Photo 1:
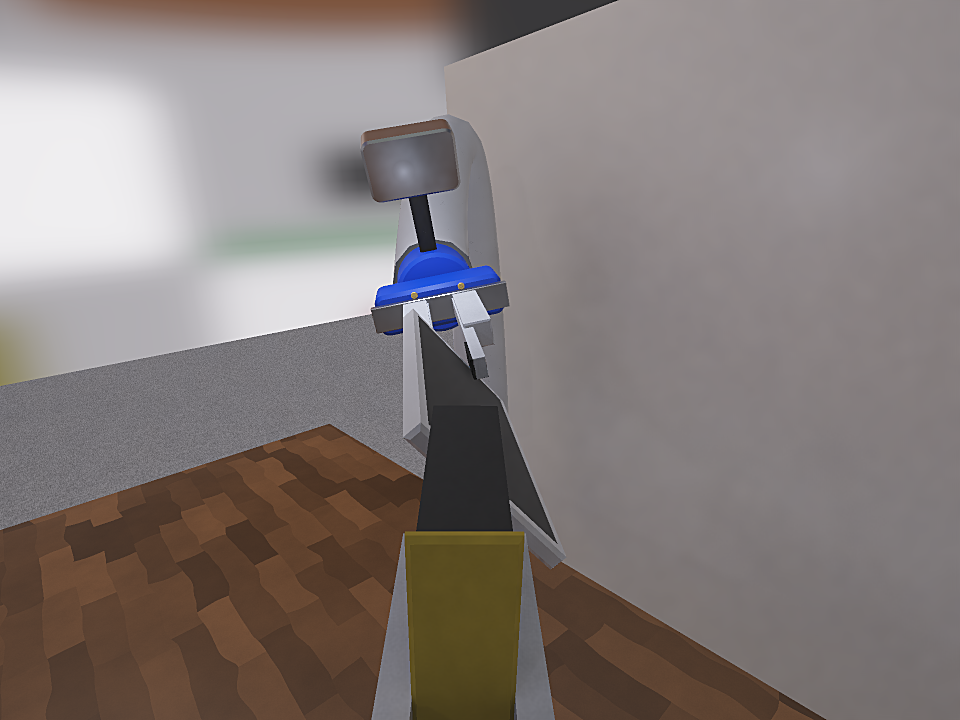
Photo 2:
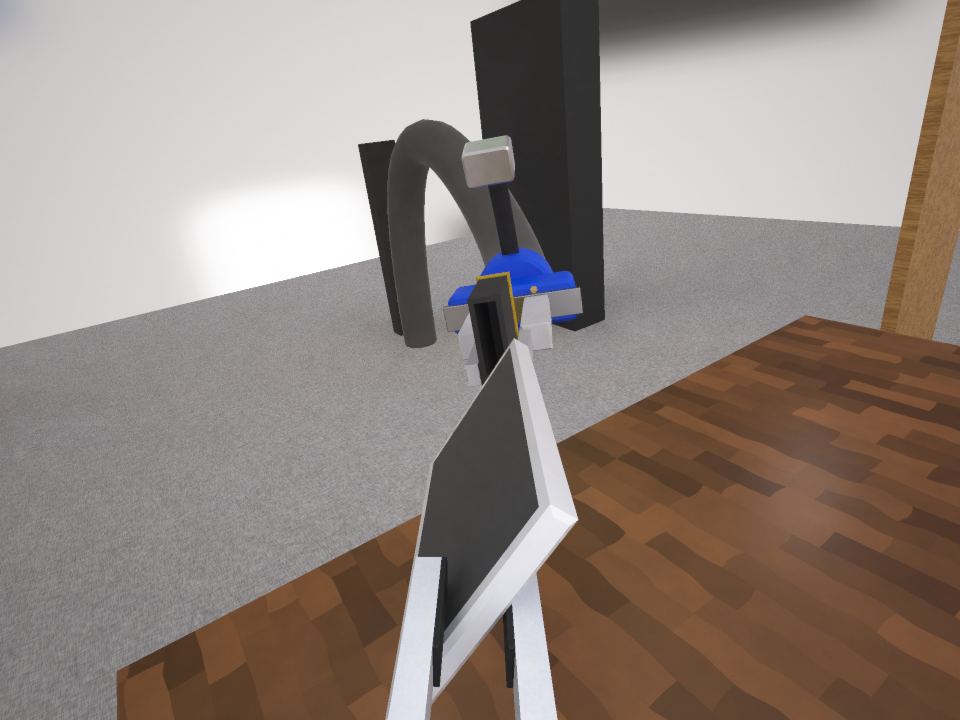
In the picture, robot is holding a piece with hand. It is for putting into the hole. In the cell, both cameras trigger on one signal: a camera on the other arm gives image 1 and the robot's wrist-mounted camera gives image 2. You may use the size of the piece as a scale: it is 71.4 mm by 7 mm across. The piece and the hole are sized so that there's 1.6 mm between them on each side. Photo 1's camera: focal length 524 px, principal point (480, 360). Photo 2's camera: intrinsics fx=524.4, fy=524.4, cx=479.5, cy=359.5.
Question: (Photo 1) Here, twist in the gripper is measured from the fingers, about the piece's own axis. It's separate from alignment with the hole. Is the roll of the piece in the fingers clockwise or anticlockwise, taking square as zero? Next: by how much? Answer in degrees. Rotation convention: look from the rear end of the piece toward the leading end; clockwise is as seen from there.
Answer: clockwise, 31°
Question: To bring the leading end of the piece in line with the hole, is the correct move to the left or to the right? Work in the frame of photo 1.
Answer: left
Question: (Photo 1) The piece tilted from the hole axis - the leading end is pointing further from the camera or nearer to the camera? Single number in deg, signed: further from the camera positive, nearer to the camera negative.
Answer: 0
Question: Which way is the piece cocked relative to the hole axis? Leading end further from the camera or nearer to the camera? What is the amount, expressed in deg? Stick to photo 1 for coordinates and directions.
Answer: 0°
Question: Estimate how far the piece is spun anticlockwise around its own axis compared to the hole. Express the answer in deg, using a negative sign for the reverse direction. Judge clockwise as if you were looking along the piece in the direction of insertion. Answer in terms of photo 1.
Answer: -42
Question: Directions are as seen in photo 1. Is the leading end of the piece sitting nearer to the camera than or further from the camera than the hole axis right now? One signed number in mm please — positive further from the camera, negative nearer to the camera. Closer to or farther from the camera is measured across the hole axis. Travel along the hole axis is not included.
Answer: 4.7
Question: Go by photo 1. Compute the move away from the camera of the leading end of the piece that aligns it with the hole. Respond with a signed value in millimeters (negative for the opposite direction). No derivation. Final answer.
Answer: -4.7
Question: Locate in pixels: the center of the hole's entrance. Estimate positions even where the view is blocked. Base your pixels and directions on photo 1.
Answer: (464, 540)
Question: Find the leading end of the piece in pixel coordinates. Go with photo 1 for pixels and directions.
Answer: (491, 504)
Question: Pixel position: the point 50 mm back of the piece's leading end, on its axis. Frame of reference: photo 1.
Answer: (471, 427)
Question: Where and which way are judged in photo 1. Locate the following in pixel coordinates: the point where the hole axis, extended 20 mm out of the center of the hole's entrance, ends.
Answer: (464, 495)
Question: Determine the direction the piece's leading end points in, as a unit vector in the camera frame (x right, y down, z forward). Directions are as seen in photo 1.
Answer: [0.14, 0.36, -0.92]
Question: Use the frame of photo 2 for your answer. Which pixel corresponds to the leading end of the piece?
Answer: (477, 406)
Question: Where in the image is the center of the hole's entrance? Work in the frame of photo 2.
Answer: (497, 377)
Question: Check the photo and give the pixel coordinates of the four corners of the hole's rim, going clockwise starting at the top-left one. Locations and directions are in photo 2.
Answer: (473, 304), (495, 300), (519, 445), (499, 447)
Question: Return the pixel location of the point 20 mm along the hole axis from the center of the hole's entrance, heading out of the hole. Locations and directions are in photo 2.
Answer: (494, 394)
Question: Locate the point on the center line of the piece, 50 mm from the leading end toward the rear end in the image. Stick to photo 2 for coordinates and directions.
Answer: (476, 462)
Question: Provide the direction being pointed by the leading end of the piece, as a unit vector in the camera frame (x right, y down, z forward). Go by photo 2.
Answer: [0.00, -0.32, 0.95]
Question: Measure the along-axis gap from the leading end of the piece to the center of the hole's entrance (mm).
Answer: 21.4 mm
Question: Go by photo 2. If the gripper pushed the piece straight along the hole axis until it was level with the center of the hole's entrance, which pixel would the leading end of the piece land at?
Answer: (482, 387)
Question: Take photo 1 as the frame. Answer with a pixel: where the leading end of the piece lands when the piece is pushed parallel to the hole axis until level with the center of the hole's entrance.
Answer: (495, 553)
